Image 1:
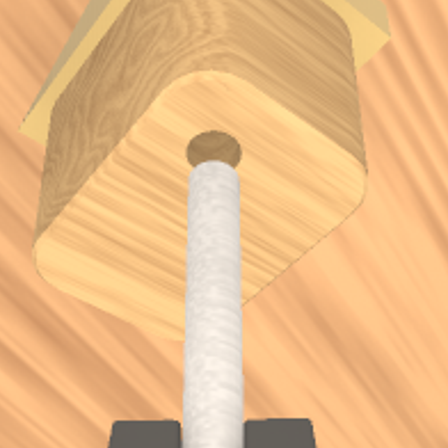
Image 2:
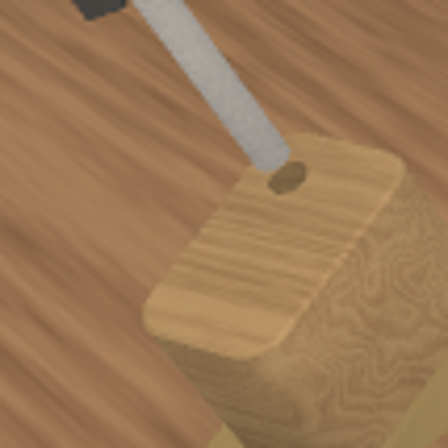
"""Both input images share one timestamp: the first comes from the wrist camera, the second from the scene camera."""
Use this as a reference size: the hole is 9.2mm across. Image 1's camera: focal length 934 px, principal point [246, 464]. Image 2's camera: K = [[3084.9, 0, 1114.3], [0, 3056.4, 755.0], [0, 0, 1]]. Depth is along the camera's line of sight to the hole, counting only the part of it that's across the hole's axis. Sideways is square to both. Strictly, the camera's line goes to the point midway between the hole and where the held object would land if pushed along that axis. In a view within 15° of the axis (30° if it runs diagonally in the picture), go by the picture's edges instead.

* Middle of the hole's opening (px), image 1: [213, 153]
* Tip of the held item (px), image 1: [213, 181]
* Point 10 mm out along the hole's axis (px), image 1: [213, 196]
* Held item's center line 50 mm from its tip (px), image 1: [213, 441]
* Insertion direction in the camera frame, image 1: [-0.02, -0.85, 0.52]
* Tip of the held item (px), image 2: [272, 157]
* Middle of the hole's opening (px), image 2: [288, 178]
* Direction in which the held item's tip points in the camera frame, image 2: [0.28, 0.53, 0.80]
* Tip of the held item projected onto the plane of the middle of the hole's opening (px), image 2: [288, 178]
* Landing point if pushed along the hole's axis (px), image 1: [213, 153]
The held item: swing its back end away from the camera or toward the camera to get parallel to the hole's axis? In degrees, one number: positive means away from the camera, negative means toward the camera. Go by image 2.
0
